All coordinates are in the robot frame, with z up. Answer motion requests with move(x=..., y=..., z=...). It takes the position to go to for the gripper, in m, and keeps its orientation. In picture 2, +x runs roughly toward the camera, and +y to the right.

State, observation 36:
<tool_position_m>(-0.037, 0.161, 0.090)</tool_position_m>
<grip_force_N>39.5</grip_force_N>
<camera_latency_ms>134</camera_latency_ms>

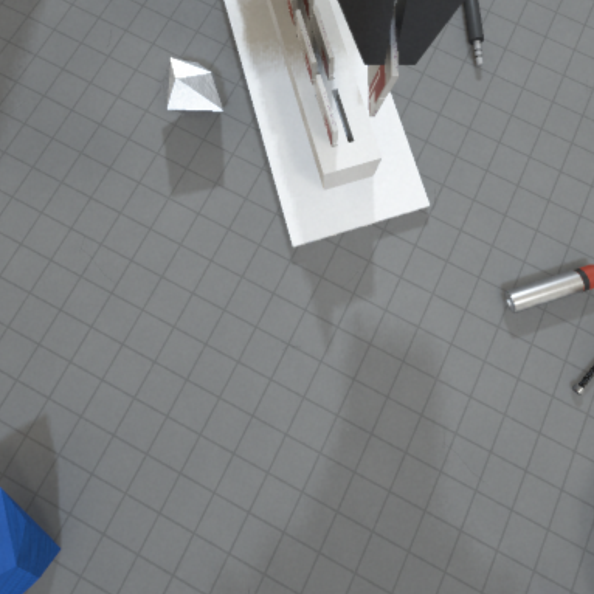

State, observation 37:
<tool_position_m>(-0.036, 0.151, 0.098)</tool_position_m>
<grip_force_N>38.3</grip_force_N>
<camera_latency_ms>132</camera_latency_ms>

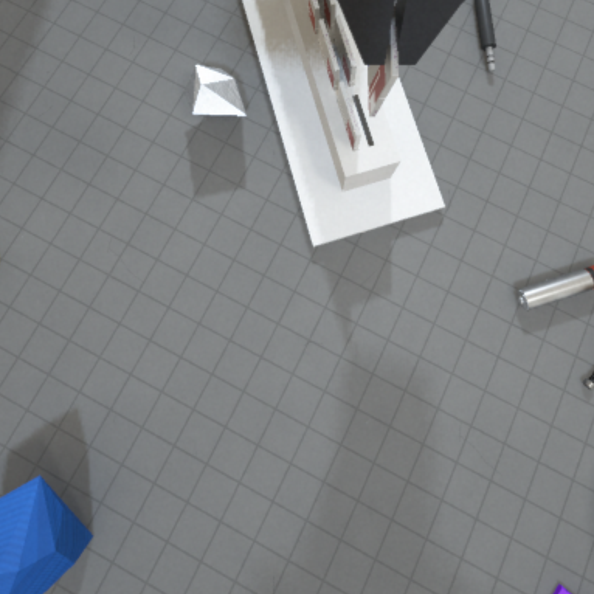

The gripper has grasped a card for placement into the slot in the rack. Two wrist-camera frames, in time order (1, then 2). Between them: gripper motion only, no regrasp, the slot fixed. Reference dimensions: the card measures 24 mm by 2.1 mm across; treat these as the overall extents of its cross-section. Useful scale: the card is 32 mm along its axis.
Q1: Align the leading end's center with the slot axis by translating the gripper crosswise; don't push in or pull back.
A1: move(x=-0.036, y=0.151, z=0.098)
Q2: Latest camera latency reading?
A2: 132 ms
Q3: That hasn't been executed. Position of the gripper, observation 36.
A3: (-0.037, 0.161, 0.090)
